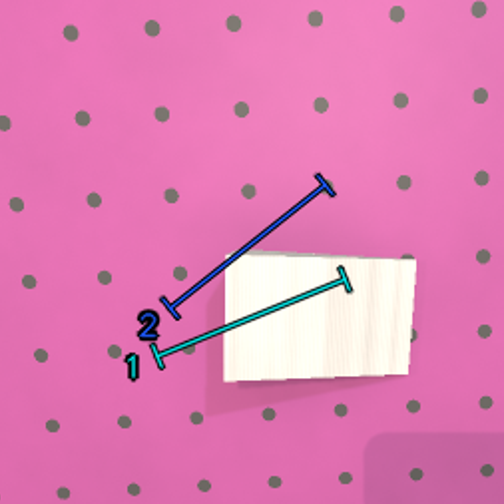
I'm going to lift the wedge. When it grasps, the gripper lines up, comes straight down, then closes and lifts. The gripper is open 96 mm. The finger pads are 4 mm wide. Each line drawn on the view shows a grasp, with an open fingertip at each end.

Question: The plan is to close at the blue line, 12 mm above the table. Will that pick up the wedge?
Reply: No
